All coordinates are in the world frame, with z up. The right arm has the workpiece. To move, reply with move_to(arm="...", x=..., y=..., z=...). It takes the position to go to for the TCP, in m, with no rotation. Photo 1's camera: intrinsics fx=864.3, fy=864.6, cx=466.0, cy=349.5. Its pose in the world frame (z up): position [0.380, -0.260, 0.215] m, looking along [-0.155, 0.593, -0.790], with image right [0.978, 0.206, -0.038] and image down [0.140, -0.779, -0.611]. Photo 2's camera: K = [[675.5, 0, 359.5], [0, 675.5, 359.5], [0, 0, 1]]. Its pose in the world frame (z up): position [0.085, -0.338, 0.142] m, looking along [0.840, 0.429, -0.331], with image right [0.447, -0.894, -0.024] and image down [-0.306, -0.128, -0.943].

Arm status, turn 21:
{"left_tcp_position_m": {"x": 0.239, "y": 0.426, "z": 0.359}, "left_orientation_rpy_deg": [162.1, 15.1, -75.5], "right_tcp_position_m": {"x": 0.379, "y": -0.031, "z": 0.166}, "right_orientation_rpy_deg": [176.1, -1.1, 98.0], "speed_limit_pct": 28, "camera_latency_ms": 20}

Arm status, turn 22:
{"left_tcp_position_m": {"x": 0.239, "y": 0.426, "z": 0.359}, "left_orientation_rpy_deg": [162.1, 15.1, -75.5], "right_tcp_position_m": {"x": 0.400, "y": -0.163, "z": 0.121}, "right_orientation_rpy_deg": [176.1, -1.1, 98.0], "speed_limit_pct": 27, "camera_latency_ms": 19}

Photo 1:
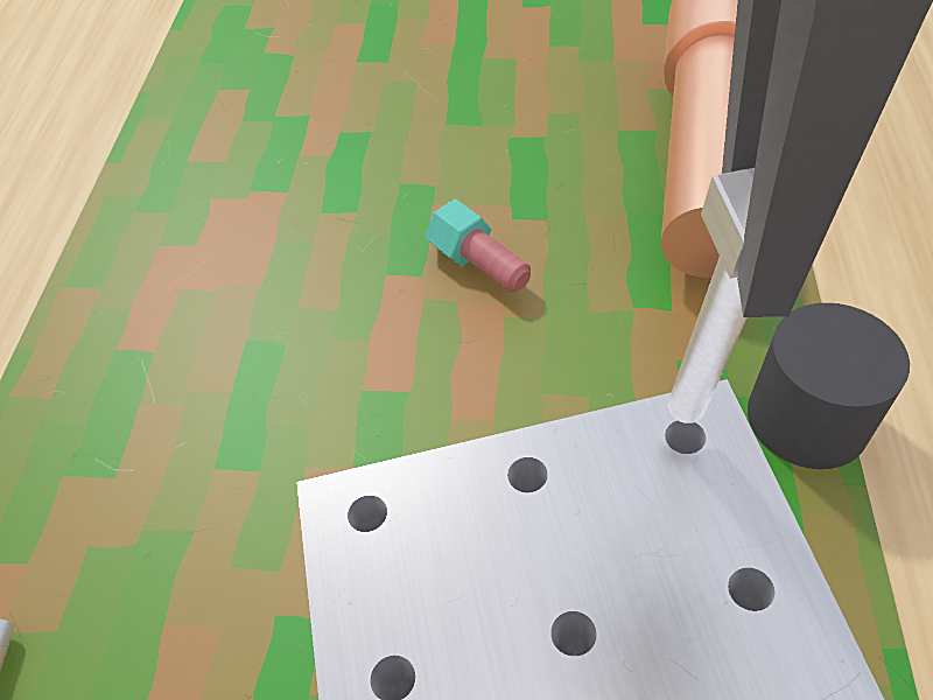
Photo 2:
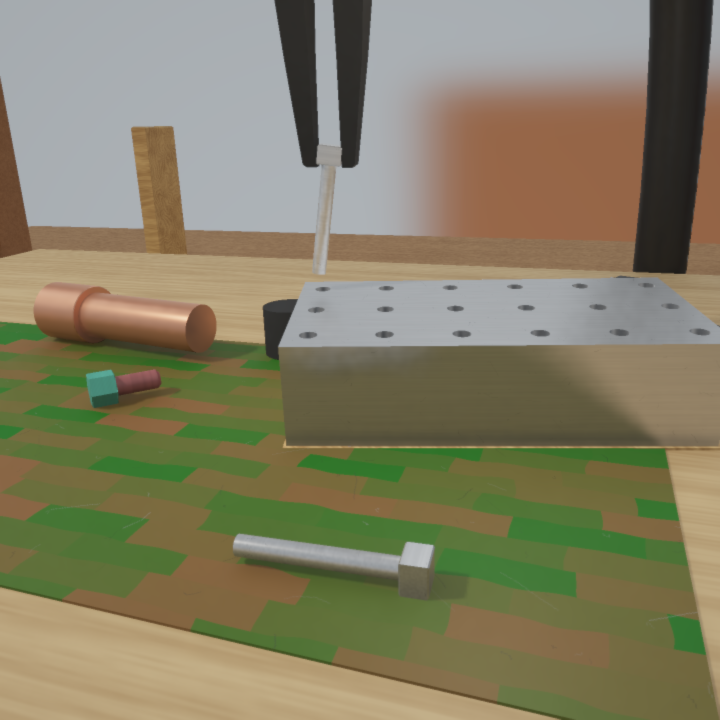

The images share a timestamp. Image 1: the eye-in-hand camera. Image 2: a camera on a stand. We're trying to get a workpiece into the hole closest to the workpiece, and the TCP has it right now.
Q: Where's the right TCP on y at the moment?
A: -0.163
